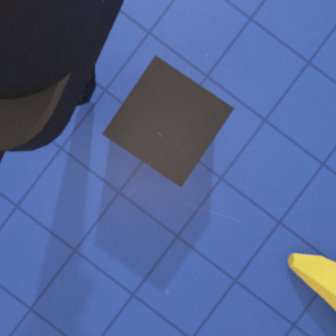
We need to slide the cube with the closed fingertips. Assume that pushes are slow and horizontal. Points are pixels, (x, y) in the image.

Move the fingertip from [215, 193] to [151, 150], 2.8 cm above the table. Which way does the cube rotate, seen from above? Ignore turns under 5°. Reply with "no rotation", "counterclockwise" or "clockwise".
clockwise
